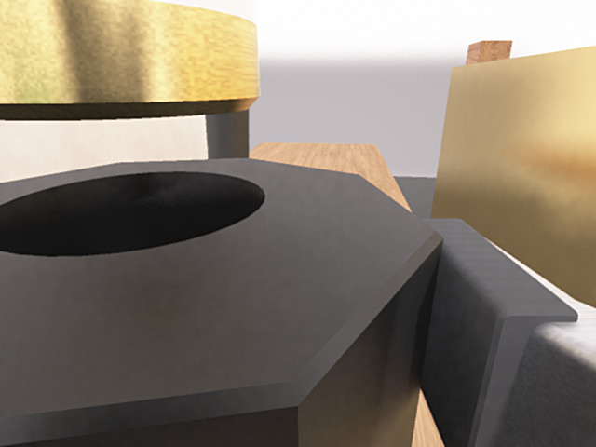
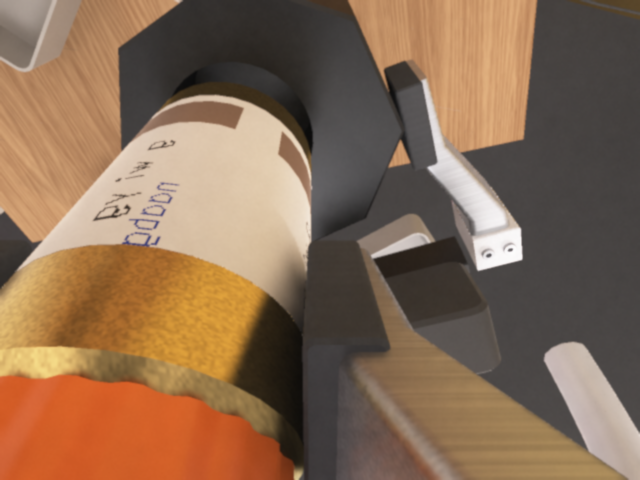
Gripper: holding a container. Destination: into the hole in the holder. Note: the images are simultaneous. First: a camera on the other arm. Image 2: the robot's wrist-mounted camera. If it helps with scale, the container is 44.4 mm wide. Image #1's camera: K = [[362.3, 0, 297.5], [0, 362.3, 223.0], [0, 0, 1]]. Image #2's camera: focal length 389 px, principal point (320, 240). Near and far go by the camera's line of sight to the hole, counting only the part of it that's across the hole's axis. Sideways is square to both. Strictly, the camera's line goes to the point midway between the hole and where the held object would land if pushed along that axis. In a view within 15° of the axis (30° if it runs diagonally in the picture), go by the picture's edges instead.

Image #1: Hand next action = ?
It's lined up and straight, so slide it straight in.
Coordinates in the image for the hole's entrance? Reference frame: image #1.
(137, 200)
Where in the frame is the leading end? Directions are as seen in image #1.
(125, 109)
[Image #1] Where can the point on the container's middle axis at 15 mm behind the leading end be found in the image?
(107, 4)
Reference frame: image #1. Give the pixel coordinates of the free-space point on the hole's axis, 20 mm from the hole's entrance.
(117, 80)
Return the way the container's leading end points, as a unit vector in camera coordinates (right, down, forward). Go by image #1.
[0.00, 0.93, 0.36]
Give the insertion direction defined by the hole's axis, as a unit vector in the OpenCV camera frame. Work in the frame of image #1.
[0.00, 0.93, 0.36]
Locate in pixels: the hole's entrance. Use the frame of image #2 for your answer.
(240, 139)
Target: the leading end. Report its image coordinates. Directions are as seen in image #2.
(232, 161)
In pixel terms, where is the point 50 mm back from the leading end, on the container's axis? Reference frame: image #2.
(186, 288)
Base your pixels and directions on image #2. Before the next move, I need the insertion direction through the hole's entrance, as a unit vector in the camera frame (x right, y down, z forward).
[-0.01, -0.62, 0.79]
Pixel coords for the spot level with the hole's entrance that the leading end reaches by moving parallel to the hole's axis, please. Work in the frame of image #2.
(241, 138)
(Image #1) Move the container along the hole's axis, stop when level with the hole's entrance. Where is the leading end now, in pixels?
(140, 199)
